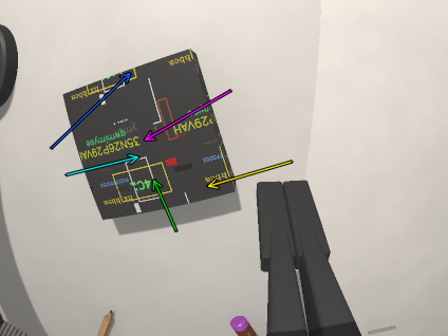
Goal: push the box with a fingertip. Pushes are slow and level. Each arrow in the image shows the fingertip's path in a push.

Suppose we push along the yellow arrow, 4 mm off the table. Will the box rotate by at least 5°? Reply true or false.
true

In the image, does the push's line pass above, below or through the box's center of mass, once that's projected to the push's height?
Below it

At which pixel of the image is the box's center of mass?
(145, 139)

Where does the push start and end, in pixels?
From (291, 161) to (208, 186)
